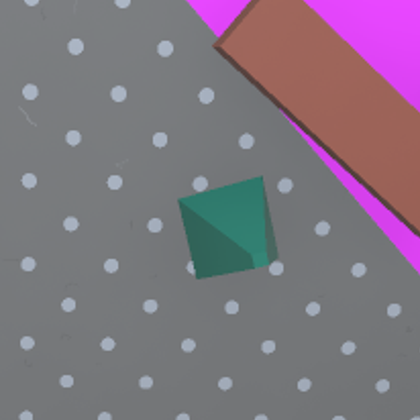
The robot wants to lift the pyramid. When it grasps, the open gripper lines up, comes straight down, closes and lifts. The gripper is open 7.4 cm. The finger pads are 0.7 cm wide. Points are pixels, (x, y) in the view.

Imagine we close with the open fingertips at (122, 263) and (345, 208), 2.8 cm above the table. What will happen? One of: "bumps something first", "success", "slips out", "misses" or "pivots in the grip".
success
